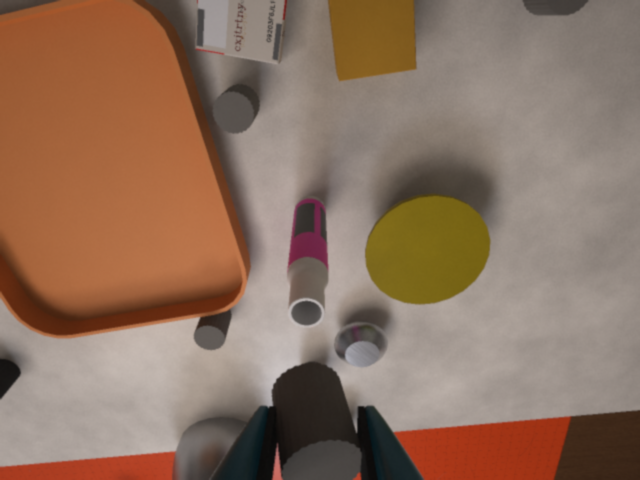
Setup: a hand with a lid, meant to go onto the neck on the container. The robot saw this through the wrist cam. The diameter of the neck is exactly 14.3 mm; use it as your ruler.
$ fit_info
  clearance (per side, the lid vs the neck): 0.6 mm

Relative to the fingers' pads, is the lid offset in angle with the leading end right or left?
left
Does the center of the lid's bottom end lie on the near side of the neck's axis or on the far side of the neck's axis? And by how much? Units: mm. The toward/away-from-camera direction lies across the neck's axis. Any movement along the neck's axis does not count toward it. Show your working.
Leading end at (306, 389), neck at (306, 313)
Gap along the axis ≈ 46.7 mm
Pushed straight on, it lands at (309, 292)
Its miss has a component of 20.8 px to the near side
Scale that way ≈ 2.17 px/mm
Offset = 20.8 / 2.17 = 9.6 mm
So: 9.6 mm to the near side
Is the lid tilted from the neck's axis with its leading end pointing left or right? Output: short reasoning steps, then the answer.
Leading end at (306, 389)
20 mm back along its center line: (320, 453)
If it were straight, that would be at (304, 454)
The difference has a component of 15.5 px right
At about 4.24 px/mm, that's 15.5 / 4.24 = 3.7 mm
Its rear end leans asin(3.7 / 20) = 11° that way, so its leading end points left
So: left
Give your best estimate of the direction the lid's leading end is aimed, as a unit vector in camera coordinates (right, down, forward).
[-0.18, -0.47, 0.86]
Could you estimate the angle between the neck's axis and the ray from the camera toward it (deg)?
37
